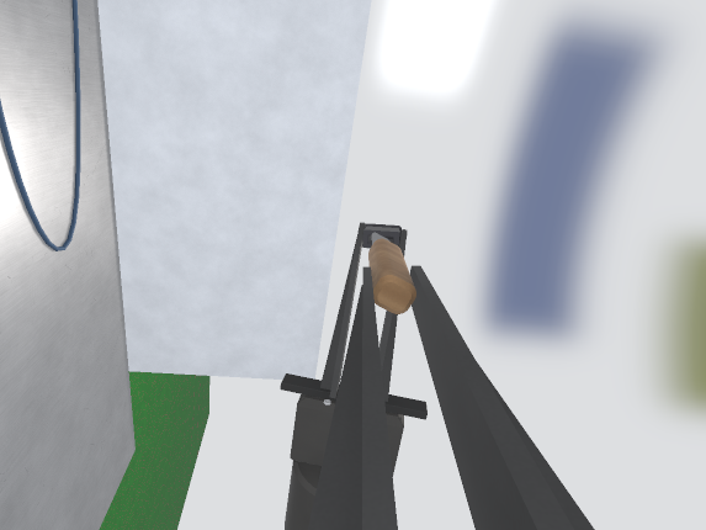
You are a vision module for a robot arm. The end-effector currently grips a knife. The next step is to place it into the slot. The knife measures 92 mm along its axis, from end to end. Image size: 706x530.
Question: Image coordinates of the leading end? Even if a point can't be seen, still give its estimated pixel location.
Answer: (380, 236)
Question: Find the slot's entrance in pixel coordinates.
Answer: (380, 240)
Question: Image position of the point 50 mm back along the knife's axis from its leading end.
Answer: (386, 262)
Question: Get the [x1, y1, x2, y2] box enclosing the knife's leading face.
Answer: [373, 232, 387, 240]
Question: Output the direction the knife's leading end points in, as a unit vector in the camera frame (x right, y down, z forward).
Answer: [0.04, -0.32, 0.94]
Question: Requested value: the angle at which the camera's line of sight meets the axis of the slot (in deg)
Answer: 8°
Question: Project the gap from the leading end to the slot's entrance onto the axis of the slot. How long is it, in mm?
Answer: Hard to tell when looking along the axis: roughly 0 to 12 mm. A side view would help.
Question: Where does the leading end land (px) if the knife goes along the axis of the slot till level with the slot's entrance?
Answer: (381, 235)
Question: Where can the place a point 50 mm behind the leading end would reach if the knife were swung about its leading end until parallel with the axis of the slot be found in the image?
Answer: (377, 249)
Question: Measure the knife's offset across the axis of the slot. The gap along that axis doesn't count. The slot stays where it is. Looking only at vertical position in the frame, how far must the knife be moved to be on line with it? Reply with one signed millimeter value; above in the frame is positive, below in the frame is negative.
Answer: -2.8 mm
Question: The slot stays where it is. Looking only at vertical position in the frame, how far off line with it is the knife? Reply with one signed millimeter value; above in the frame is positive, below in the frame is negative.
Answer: +2.8 mm
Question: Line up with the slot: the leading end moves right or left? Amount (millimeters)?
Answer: left, 0.1 mm
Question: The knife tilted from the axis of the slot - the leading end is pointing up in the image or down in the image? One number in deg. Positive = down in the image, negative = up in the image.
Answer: -6
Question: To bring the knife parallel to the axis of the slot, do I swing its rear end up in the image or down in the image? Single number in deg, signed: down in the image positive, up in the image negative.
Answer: -6
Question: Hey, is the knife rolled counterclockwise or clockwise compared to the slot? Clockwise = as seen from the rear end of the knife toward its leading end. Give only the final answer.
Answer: clockwise
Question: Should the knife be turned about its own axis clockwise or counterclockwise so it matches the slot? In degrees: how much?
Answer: counterclockwise, 25°
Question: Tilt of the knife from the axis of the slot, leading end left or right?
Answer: left
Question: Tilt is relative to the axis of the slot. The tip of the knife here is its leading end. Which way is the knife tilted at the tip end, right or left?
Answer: Left
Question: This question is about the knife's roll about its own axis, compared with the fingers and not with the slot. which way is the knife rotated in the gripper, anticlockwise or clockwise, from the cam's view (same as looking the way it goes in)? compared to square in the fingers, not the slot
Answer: clockwise
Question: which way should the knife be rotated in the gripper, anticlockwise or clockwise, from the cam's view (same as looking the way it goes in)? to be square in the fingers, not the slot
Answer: anticlockwise
